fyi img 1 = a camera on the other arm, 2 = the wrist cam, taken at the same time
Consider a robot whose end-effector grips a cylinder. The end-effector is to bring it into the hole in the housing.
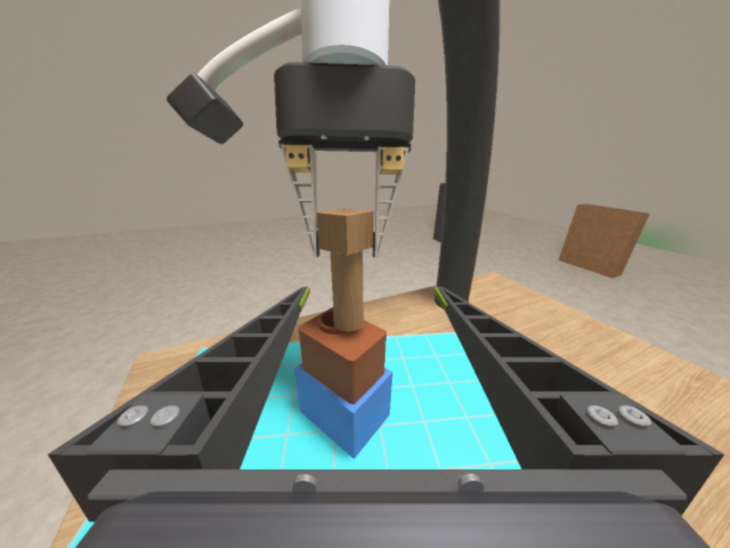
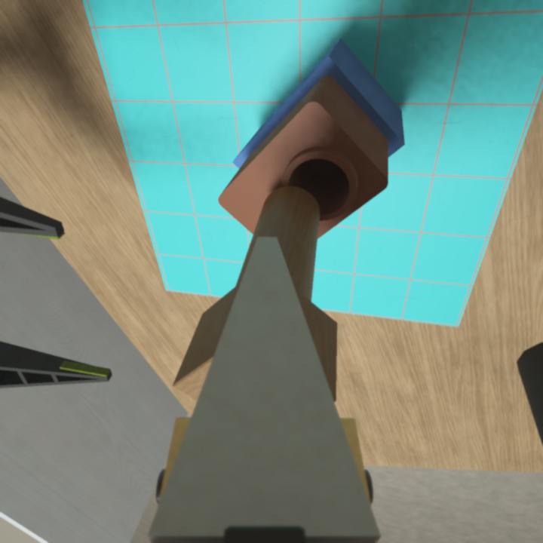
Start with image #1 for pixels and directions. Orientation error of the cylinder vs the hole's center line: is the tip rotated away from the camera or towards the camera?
towards
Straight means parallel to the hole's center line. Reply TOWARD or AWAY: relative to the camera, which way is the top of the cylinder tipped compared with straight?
AWAY
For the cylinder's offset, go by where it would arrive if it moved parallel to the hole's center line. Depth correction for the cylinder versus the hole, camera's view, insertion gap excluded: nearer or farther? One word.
farther
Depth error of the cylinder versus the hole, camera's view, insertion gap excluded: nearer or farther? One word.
nearer
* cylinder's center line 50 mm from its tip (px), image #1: [347, 277]
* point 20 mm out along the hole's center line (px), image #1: [334, 302]
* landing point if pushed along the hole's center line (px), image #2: [291, 210]
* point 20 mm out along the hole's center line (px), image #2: [312, 207]
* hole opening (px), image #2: [318, 188]
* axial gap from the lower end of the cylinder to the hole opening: 2.4 mm
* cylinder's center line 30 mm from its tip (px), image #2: [284, 244]
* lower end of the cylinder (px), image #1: [349, 323]
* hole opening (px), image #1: [335, 318]
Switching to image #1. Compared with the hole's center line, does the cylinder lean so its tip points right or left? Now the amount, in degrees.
right, 0.6°
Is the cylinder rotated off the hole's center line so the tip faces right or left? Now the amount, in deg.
right, 0.6°
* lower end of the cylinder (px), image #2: [291, 212]
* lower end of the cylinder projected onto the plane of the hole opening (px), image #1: [349, 325]
